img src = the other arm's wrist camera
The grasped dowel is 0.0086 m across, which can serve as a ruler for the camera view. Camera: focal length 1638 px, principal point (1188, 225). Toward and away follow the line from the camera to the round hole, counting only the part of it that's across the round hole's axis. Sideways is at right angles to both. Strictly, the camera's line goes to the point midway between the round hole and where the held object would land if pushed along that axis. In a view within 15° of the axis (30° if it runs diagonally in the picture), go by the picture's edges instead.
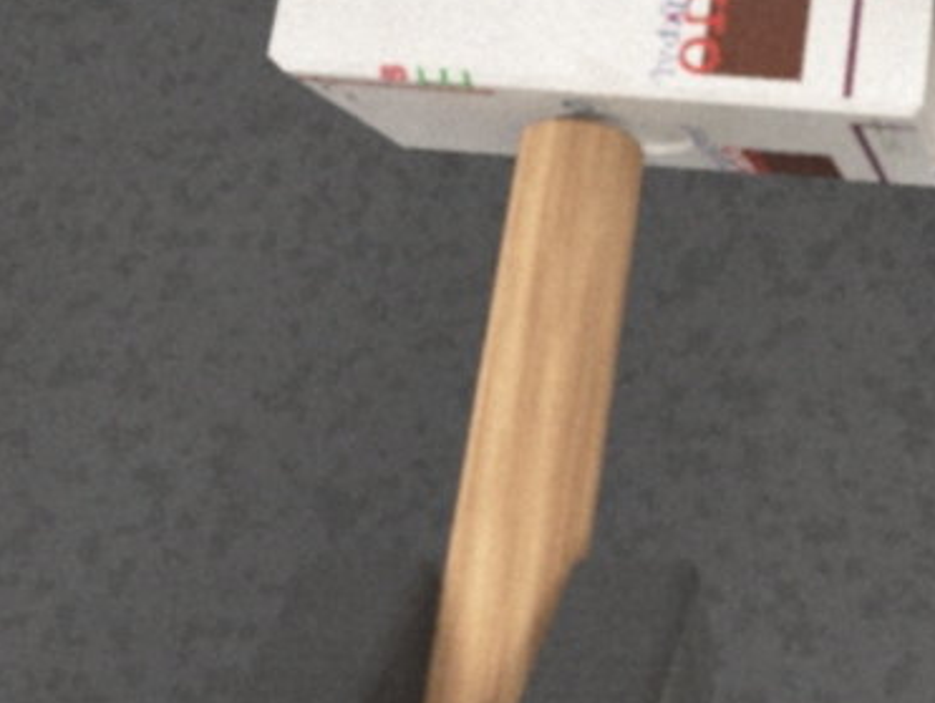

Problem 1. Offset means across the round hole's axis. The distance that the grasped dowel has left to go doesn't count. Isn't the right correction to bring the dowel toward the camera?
No
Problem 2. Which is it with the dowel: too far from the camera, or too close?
Too close to the camera, 2.0 mm.
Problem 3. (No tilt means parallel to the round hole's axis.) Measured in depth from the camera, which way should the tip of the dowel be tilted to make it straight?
Toward the camera
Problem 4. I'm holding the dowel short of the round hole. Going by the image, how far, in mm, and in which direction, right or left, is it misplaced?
2.5 mm, left
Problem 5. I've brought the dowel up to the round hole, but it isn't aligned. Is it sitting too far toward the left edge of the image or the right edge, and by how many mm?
The left edge, 2.5 mm
